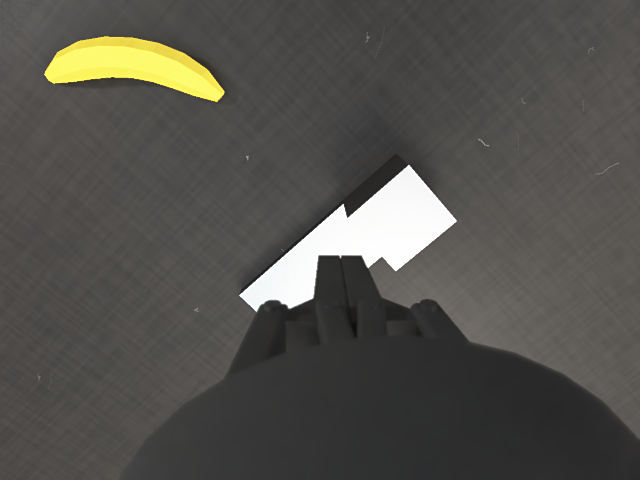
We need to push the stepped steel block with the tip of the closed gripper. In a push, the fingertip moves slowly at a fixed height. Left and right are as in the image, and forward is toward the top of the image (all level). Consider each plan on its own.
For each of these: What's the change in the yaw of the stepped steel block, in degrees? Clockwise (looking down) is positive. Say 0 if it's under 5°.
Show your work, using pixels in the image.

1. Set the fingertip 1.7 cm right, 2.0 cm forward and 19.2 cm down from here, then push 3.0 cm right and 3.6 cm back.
Center of mass: [368, 230]
Path: [347, 149] to [386, 198]
Looking along the push, its line passes 2.6 cm left of the center of mass.
Pushing on the left turns it clockwise.
Answer: 18

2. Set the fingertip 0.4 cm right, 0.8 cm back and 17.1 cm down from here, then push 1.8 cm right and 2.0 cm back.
Center of mass: [368, 230]
Path: [331, 194] to [356, 221]
The line of the push goes through the center of mass.
That leaves almost no lever to turn it.
Answer: 0

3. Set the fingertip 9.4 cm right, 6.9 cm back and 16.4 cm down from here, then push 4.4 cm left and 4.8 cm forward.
Center of mass: [368, 230]
Path: [454, 278] to [398, 214]
Looking along the push, its line passes 2.6 cm right of the center of mass.
Pushing on the right turns it counterclockwise.
Answer: -24
